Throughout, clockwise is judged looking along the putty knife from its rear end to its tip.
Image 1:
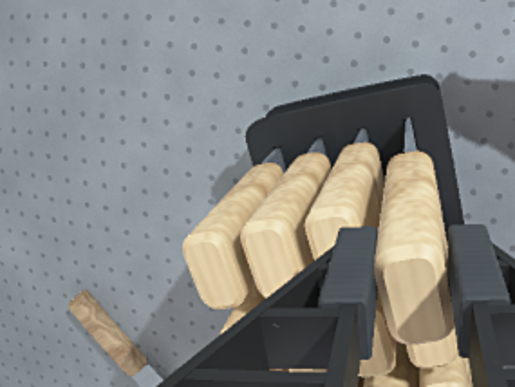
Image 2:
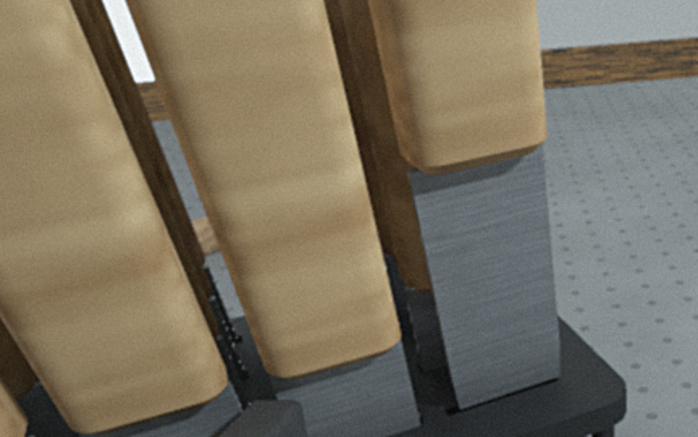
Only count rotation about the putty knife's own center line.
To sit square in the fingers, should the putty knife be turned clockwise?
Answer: yes
